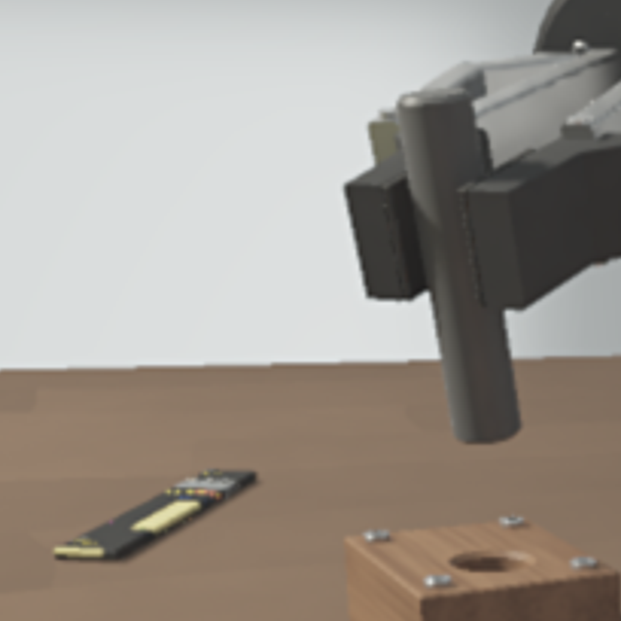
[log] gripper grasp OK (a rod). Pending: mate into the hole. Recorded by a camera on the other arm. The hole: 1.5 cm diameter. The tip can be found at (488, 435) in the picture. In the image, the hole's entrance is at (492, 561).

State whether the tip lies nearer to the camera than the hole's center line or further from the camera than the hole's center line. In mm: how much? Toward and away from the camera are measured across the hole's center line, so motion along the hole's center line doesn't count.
Hard to tell from this view: probably between 7 mm nearer and 3 mm further. A closer look or another angle would help.
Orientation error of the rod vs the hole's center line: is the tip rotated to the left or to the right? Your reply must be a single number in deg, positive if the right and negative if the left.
7
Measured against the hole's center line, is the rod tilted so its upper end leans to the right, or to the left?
Left
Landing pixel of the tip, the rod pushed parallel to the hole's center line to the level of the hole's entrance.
(492, 561)
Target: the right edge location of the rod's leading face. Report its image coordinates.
(517, 431)
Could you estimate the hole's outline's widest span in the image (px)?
75
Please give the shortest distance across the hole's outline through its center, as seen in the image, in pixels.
20
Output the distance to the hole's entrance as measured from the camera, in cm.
31.2 cm
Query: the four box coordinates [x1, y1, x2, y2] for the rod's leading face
[459, 425, 517, 445]
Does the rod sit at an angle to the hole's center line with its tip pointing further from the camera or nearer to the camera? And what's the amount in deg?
7° further
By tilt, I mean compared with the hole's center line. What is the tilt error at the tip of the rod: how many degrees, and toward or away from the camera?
7° away from the camera
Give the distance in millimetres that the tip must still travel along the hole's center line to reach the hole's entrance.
26 mm
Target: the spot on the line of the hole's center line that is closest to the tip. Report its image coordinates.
(487, 435)
